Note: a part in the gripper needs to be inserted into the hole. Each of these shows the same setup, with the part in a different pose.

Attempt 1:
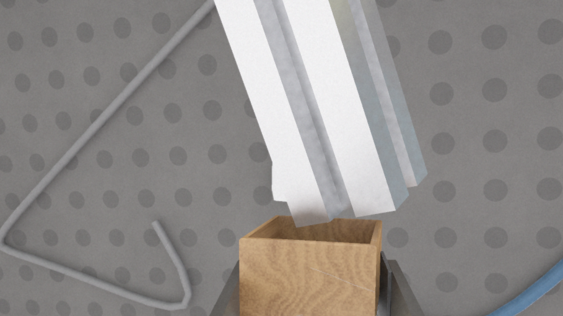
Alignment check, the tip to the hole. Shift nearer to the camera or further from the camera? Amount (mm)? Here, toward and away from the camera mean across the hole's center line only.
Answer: 5.6 mm nearer
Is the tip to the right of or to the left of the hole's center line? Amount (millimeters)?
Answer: 12.8 mm right
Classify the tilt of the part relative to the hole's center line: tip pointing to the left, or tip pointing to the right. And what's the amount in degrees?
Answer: 19.4° right
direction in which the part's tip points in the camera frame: [0.32, 0.93, 0.16]
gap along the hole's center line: 7.4 mm

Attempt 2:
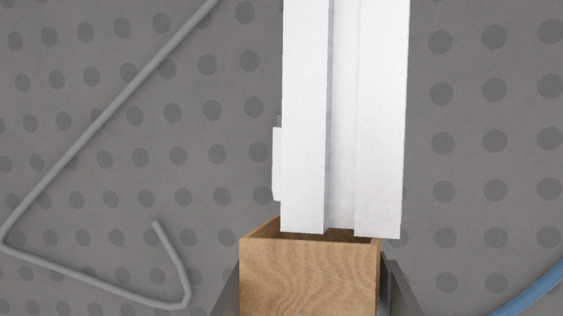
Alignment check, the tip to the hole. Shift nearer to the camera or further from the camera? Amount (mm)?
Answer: 1.9 mm nearer
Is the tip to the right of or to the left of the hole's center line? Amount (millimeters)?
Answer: 7.8 mm right
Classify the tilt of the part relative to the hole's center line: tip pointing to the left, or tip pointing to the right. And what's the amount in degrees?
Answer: 0.4° left
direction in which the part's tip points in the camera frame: [-0.02, 0.99, 0.10]
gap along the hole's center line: 1.0 mm

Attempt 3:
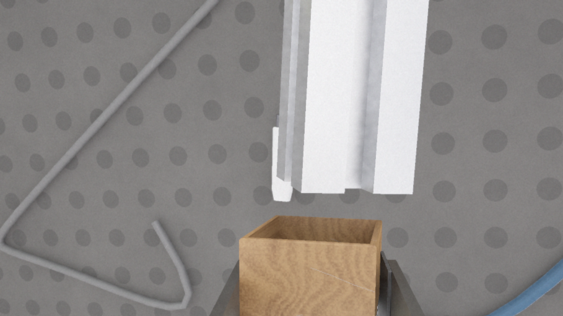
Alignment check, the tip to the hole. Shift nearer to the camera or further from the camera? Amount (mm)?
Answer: 3.4 mm nearer
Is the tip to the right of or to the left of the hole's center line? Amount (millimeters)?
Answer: 5.7 mm right
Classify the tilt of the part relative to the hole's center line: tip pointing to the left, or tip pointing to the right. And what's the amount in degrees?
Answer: 2.5° left
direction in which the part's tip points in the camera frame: [-0.06, 0.99, 0.12]
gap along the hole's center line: 11.9 mm

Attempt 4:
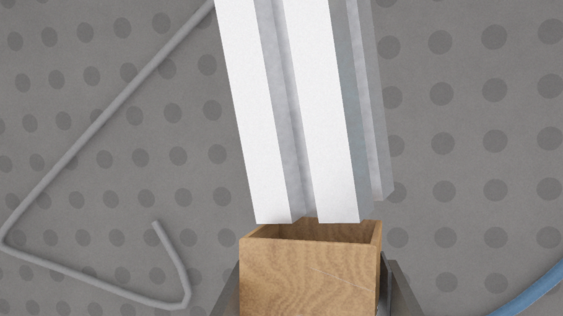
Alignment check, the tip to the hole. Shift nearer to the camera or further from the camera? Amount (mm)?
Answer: 4.0 mm nearer
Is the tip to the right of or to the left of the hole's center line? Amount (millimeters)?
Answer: 2.9 mm right
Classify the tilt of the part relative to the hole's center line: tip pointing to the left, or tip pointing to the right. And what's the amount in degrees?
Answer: 9.6° right
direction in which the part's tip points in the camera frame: [0.16, 0.97, 0.19]
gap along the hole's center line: 5.6 mm

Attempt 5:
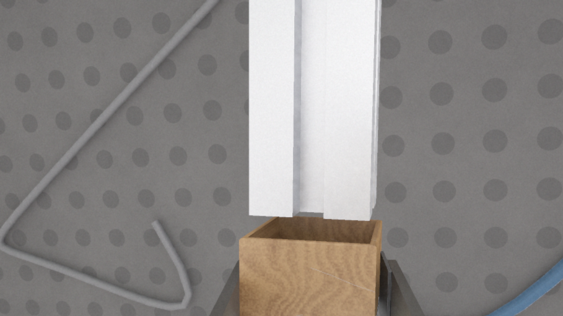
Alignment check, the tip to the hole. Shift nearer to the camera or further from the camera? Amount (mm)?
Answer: 0.0 mm
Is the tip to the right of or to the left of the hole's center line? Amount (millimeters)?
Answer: 0.0 mm
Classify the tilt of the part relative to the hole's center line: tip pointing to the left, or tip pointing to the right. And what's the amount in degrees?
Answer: 0.0°
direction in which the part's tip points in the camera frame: [-0.01, 1.00, 0.10]
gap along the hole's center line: 5.6 mm

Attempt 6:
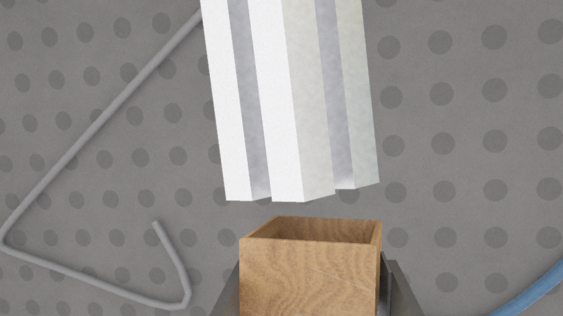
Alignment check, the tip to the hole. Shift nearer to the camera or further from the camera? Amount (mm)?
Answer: 0.2 mm nearer
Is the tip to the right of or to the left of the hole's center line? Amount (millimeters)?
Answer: 4.3 mm left
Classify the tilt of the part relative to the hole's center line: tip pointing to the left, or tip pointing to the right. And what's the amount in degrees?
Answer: 7.2° right
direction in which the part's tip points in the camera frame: [0.11, 0.99, 0.09]
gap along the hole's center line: 10.2 mm

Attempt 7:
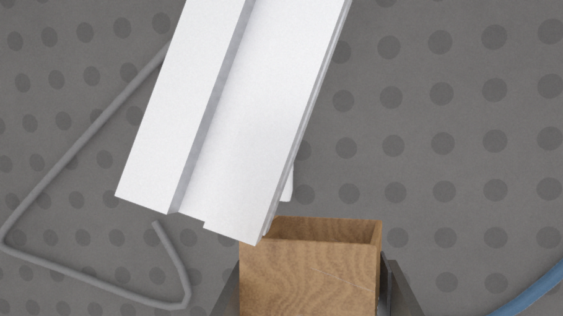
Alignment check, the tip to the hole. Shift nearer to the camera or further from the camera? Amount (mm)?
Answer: 17.0 mm further
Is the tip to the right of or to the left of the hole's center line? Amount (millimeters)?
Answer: 29.3 mm left
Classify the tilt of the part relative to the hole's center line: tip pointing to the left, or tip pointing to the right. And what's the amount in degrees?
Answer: 19.7° left
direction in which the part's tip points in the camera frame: [-0.34, 0.94, -0.02]
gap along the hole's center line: 6.7 mm

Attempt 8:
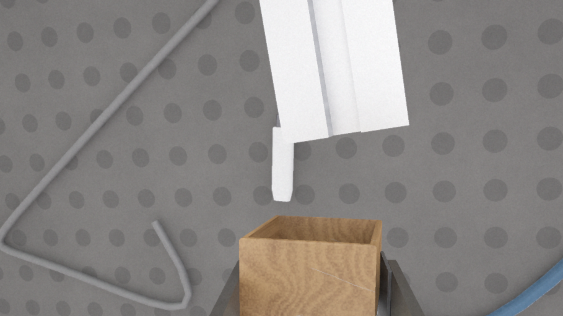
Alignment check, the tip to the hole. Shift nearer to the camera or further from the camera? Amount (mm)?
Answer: 1.8 mm further
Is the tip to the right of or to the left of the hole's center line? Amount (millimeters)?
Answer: 8.5 mm right
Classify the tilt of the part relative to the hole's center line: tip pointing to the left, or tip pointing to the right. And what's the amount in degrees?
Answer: 9.9° right
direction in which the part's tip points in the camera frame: [0.16, 0.98, 0.12]
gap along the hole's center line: 26.8 mm
